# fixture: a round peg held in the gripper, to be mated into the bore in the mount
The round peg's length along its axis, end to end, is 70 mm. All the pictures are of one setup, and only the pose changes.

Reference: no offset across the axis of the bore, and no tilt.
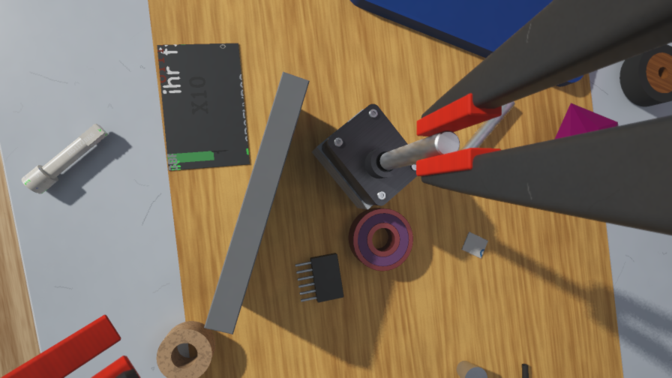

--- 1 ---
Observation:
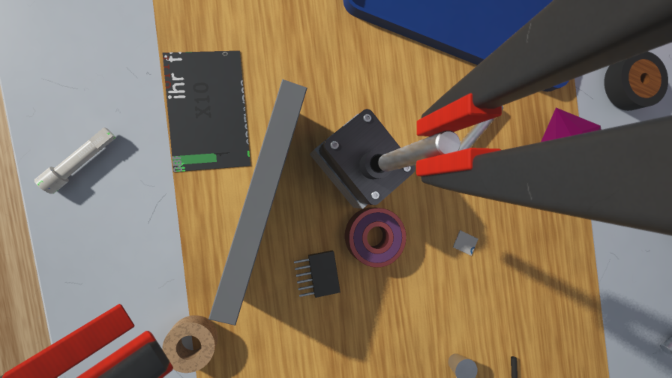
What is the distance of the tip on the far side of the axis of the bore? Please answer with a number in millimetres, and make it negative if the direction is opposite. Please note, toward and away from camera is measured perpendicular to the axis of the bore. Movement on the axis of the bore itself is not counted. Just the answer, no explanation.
-1.4

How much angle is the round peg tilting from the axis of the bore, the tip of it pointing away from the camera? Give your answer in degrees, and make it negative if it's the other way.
-1

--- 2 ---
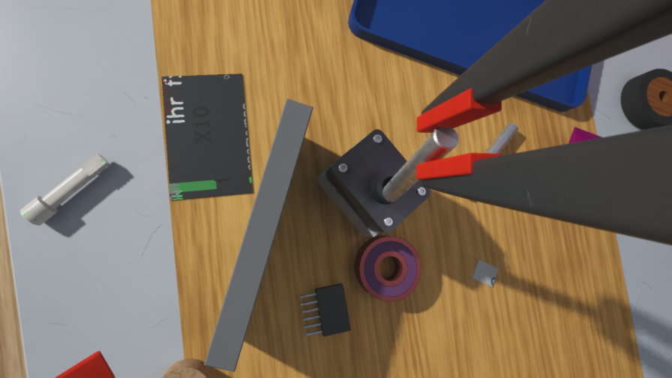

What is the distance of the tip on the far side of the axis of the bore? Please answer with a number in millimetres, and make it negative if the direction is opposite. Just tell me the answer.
-2.4
